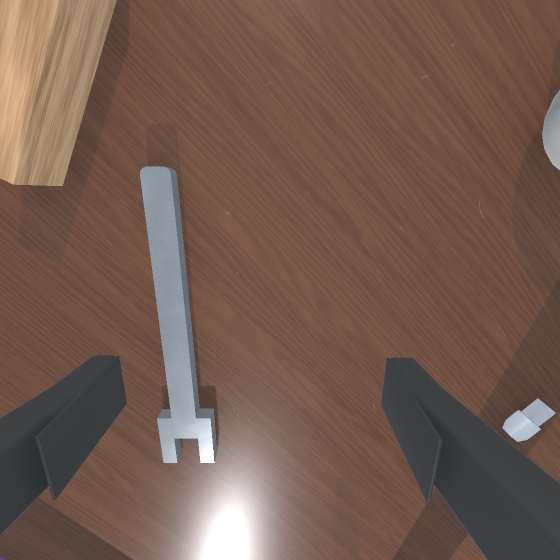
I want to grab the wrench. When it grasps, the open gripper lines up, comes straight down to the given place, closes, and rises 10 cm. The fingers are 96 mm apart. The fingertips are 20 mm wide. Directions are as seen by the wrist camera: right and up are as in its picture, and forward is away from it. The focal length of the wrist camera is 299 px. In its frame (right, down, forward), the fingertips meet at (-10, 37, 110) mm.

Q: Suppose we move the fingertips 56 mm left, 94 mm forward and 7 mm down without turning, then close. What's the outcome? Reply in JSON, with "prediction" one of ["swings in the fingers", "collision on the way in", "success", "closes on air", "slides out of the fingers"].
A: {"prediction": "success"}

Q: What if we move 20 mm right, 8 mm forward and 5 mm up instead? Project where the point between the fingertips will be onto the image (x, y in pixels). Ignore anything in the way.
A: (305, 362)

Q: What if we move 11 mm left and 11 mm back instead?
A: (218, 391)
